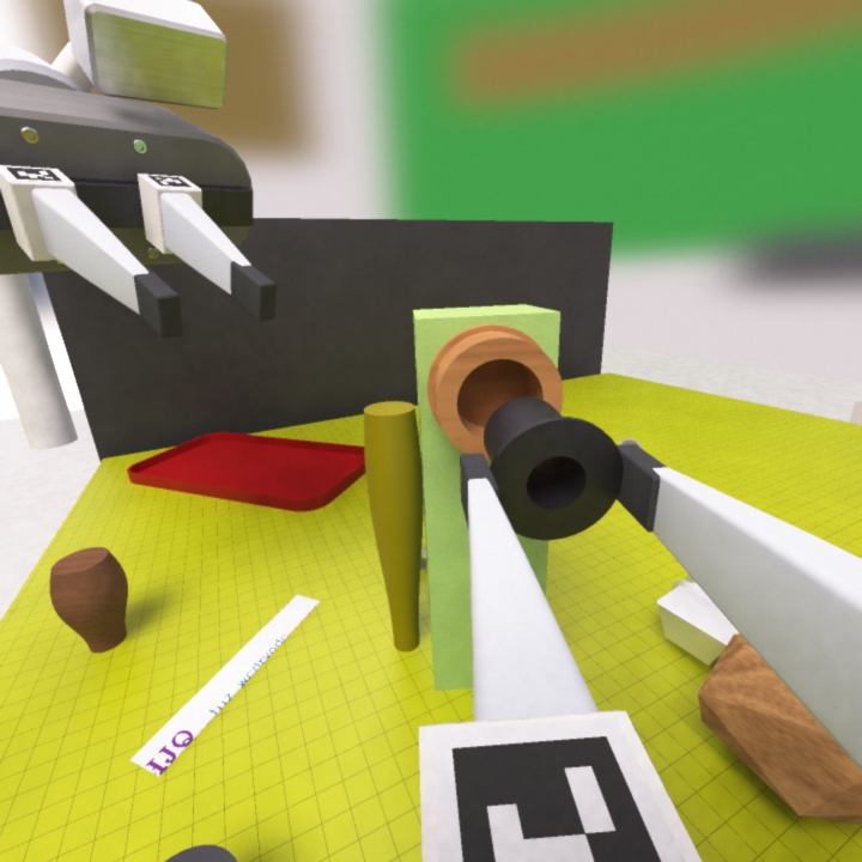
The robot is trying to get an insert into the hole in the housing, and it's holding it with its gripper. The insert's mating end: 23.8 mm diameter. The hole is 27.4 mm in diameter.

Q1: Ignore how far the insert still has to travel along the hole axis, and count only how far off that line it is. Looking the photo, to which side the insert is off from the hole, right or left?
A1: Right
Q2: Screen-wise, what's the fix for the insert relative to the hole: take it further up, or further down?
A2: Take it further up on the screen.
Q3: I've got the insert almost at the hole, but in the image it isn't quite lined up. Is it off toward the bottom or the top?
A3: bottom
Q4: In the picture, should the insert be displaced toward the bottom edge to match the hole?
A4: No
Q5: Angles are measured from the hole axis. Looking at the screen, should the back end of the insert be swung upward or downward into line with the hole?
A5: upward
